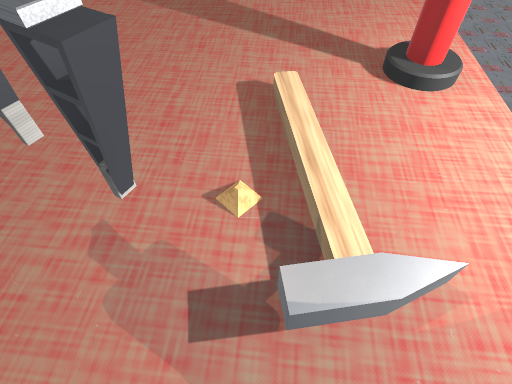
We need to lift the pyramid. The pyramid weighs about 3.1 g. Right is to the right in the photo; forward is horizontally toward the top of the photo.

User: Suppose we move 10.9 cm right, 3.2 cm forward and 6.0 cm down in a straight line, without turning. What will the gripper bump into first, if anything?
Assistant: Nothing
